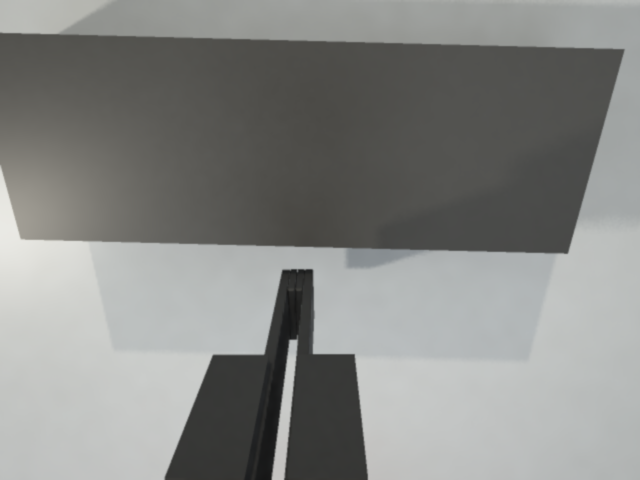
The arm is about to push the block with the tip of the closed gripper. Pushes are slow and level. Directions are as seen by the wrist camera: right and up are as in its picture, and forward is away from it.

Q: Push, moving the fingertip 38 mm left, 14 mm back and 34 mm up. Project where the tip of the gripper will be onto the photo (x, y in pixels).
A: (181, 194)

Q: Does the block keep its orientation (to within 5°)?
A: No.

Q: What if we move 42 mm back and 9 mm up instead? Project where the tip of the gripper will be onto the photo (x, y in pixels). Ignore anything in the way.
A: (290, 277)

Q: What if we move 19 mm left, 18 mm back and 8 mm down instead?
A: (236, 325)

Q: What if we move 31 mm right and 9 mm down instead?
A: (383, 316)
